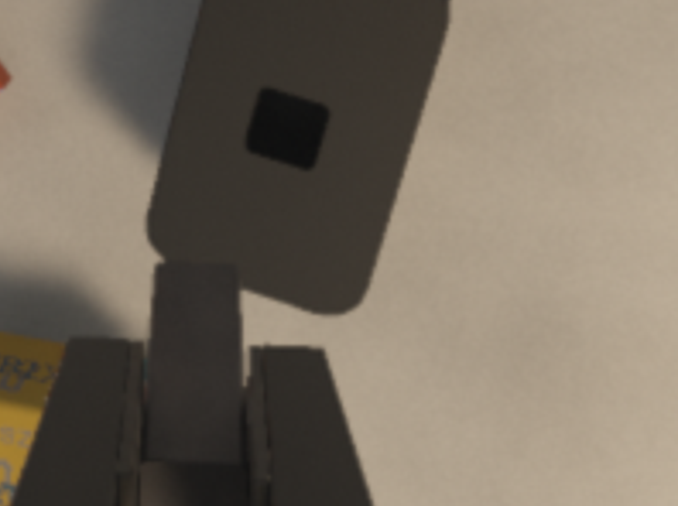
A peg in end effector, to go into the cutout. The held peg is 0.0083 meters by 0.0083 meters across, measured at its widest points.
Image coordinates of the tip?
(196, 302)
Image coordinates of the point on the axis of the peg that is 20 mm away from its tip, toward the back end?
(194, 423)
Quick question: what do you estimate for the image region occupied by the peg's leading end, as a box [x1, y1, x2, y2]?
[152, 260, 240, 343]
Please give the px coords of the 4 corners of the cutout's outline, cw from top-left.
(259, 84), (332, 107), (313, 173), (241, 150)
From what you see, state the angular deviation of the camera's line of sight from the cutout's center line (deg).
25
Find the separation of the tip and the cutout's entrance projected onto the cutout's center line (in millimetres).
46.1
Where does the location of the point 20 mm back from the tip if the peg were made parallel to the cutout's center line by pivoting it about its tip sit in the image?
(152, 429)
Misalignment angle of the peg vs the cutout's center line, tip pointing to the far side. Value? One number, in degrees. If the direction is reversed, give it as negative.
5
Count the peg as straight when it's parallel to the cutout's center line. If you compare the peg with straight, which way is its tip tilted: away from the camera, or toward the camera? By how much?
Away from the camera, 5 degrees
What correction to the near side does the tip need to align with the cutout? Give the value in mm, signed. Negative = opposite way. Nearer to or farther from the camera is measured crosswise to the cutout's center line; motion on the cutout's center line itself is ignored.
-1.2
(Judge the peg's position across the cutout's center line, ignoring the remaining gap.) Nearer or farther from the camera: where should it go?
farther
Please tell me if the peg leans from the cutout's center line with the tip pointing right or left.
left
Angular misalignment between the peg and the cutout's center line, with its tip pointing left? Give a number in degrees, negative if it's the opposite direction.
9
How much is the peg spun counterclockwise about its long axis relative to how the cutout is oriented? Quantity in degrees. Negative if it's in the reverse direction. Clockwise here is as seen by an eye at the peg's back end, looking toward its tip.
13
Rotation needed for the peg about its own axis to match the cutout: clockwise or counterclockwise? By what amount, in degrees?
13 degrees clockwise
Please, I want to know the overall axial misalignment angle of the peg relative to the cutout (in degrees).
10
